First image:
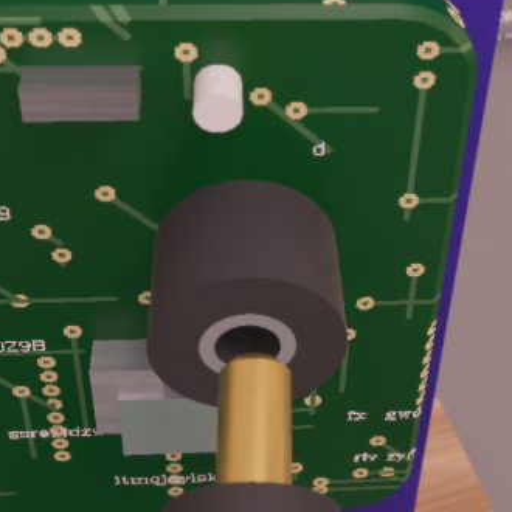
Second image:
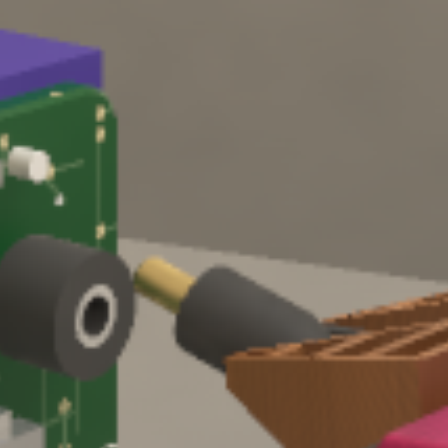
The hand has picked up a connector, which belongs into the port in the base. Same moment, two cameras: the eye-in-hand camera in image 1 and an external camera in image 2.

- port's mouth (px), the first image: (247, 347)
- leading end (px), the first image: (255, 364)
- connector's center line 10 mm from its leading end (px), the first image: (252, 498)
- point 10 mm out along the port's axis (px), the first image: (250, 448)
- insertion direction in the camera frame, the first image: [-0.06, -0.57, 0.82]
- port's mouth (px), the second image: (95, 316)
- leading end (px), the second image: (143, 272)
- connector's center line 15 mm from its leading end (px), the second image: (229, 322)
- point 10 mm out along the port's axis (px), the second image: (153, 333)
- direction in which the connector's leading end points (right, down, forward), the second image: [-0.67, -0.31, 0.68]
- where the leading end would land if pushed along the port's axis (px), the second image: (97, 260)
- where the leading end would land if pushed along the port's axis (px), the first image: (253, 285)
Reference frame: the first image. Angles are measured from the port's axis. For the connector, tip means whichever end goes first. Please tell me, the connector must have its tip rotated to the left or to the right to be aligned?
To the left.
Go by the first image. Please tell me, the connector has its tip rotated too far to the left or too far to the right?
Too far to the right.
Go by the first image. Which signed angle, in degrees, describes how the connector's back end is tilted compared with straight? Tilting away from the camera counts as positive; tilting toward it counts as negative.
+12°
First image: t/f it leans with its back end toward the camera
false
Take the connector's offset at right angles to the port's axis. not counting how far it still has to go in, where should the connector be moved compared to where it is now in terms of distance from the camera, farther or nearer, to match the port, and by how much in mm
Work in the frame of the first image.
farther, 7.8 mm
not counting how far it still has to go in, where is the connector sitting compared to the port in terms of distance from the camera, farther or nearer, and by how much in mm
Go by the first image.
nearer, 7.8 mm
